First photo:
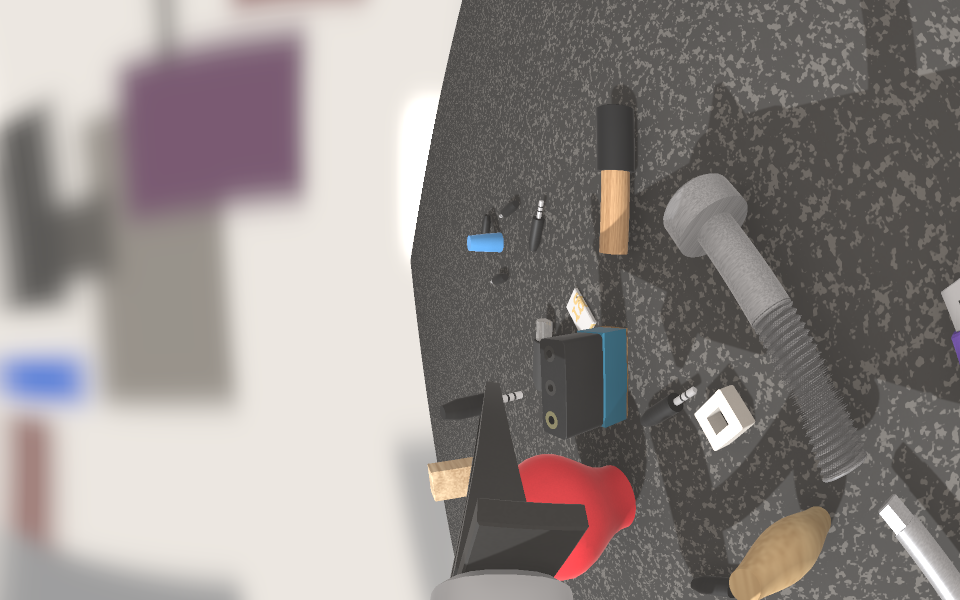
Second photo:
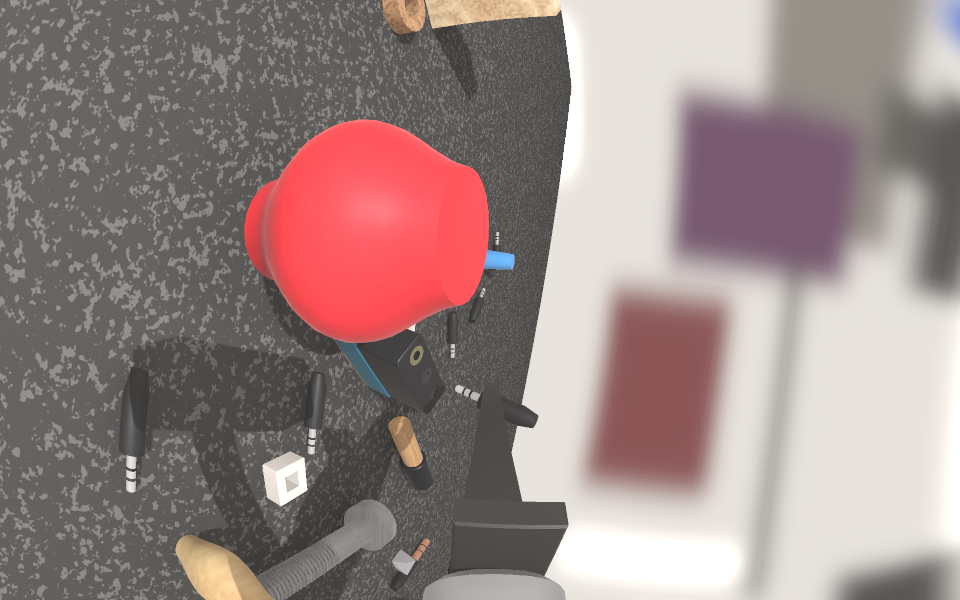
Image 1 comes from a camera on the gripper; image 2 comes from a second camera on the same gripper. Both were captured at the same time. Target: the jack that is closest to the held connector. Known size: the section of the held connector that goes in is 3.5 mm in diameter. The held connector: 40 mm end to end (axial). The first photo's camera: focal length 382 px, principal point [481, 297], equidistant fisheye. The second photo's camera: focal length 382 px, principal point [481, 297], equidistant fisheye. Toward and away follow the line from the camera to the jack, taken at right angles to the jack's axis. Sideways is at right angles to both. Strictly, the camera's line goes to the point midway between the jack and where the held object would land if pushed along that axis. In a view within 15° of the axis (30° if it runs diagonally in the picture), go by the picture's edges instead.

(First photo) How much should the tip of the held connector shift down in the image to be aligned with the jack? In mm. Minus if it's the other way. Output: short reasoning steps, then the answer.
Tip at [521, 394], jack at [550, 387]
Gap along the axis ≈ 16.8 mm
Pushed straight in, it lands at [549, 387]
Its miss has a component of 0.5 px up in the image
Scale that way ≈ 2.03 px/mm
Offset = 0.5 / 2.03 = 0.2 mm
So: +0.2
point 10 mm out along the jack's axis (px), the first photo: [534, 392]
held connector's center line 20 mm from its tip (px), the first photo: [484, 403]
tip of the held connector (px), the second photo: [456, 387]
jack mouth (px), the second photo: [426, 375]
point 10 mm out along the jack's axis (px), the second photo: [443, 383]
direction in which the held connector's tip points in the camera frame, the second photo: [-0.85, -0.27, 0.45]
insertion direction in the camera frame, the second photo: [-0.86, -0.27, 0.44]
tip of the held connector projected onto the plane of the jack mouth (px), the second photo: [427, 374]
